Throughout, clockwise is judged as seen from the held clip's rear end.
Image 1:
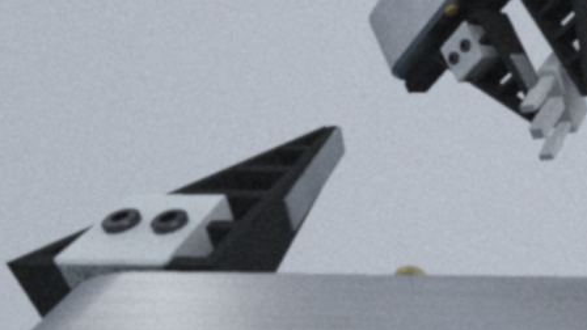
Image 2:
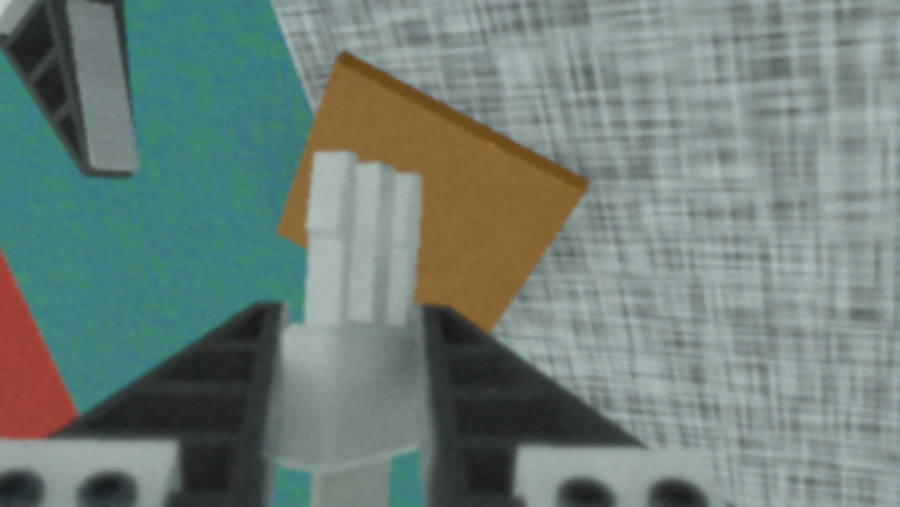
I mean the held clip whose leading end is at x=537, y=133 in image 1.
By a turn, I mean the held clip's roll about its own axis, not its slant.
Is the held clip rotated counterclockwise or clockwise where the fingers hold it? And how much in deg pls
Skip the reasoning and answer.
29 degrees counterclockwise
